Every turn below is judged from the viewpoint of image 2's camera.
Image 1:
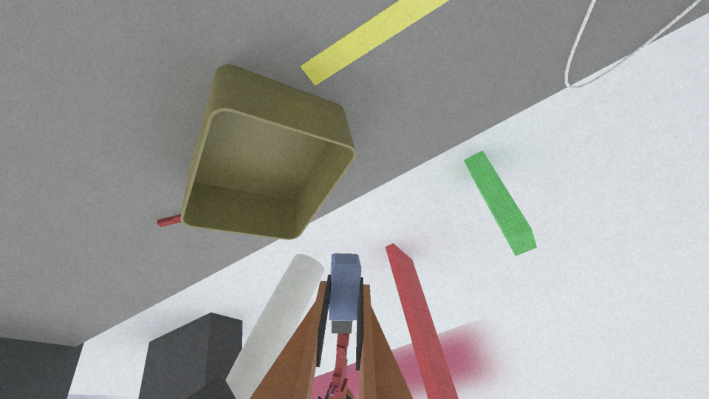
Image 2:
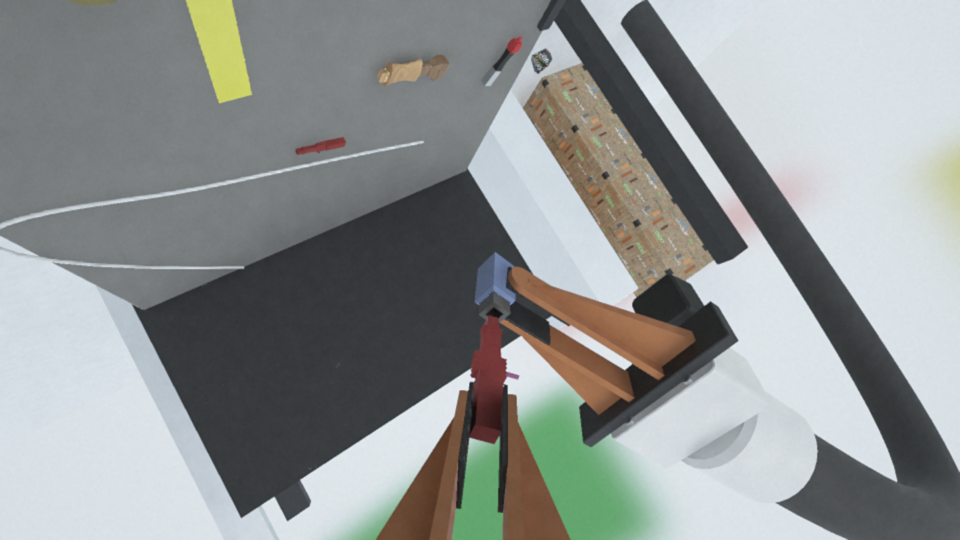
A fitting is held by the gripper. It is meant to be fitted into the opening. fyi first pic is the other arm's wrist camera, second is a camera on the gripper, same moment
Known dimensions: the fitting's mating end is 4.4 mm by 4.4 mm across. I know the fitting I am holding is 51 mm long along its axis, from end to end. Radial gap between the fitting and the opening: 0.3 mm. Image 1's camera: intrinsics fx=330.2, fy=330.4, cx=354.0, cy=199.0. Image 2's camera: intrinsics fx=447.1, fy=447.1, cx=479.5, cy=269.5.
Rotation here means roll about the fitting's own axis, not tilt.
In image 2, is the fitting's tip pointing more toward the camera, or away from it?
away

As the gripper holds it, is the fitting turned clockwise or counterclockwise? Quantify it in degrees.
clockwise, 16 degrees

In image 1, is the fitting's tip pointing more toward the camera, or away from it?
toward
